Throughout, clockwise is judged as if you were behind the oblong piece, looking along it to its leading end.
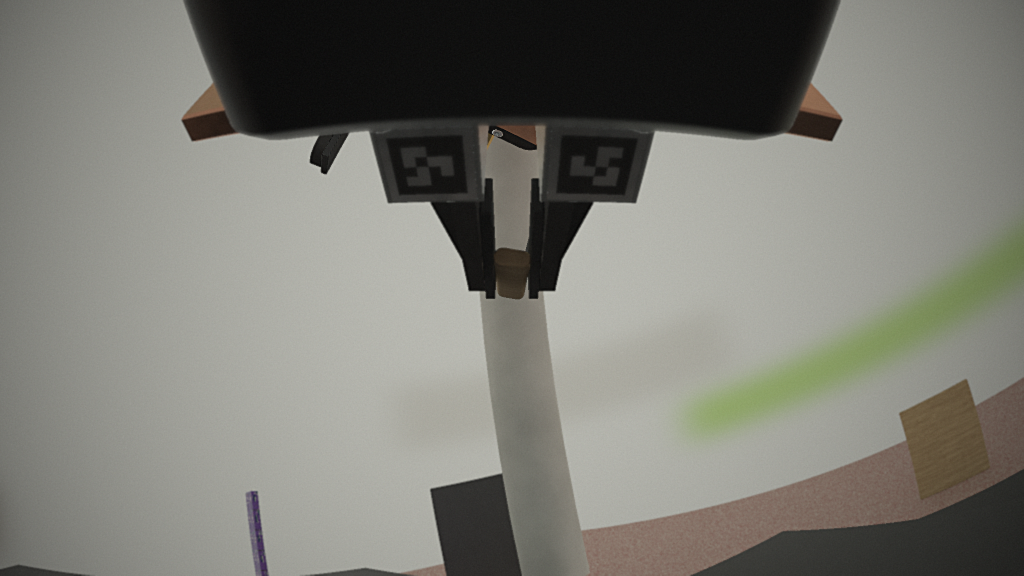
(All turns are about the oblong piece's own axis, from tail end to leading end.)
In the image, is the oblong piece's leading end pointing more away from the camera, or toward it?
away
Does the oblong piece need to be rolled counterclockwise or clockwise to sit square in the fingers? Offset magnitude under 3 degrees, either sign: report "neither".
counterclockwise
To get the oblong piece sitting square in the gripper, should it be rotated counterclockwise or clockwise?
counterclockwise
